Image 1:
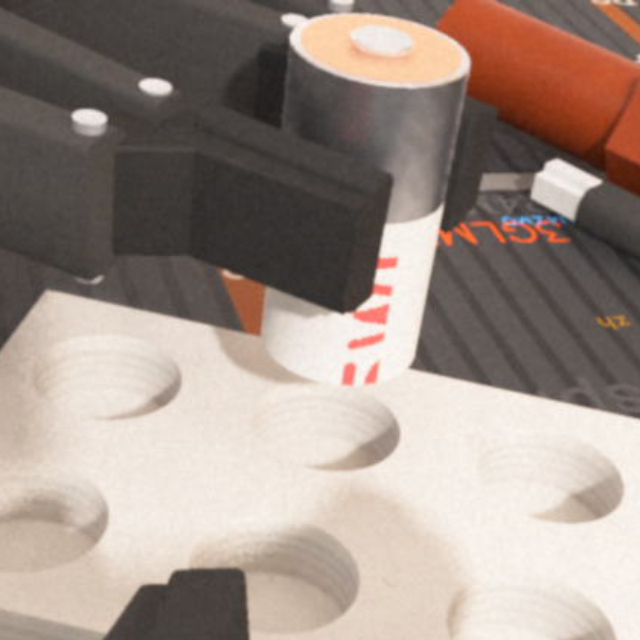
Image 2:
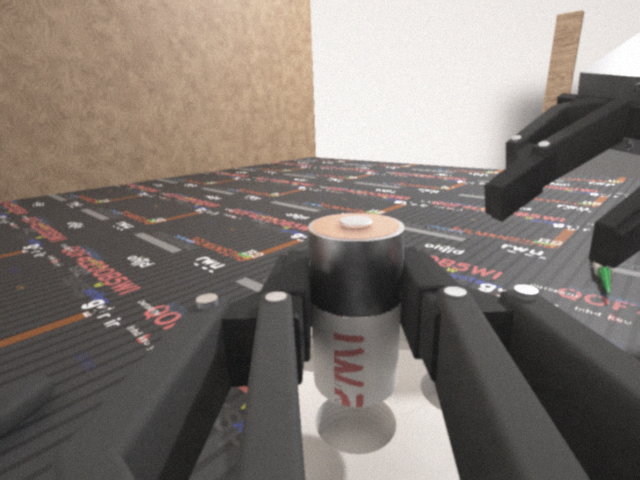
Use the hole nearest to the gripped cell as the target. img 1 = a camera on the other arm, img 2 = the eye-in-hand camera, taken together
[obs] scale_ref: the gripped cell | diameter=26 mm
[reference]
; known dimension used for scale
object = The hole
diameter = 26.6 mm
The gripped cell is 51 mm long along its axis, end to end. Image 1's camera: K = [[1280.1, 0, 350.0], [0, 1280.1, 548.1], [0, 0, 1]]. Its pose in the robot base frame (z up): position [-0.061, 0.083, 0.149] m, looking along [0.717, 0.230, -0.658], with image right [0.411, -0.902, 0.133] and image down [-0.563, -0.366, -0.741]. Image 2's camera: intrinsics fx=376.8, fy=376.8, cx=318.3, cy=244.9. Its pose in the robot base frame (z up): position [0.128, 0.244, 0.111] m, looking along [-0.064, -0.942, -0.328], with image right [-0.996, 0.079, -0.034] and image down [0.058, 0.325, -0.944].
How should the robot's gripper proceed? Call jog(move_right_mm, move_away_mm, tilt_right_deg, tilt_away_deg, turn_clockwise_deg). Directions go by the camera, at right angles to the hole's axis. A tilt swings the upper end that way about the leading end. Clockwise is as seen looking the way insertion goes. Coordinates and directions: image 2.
jog(0.0, 0.3, 0, 0, 0)
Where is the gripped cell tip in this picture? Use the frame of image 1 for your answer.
(338, 342)
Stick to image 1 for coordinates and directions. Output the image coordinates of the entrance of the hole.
(326, 424)
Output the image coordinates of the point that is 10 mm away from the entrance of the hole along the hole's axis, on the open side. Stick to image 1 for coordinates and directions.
(333, 377)
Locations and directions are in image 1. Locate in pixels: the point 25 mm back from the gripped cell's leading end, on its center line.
(357, 206)
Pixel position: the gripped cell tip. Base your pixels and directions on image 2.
(355, 377)
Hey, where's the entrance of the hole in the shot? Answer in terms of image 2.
(355, 420)
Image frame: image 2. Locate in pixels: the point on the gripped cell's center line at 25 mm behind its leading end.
(355, 306)
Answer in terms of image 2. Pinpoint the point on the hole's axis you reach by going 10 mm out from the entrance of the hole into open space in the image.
(355, 395)
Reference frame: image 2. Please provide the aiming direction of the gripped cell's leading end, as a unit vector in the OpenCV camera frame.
[0.03, 0.94, 0.33]
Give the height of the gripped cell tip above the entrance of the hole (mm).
17.0
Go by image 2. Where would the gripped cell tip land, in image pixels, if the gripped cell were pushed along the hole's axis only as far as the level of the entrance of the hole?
(355, 420)
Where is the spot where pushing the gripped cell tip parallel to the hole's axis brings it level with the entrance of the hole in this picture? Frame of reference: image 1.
(325, 424)
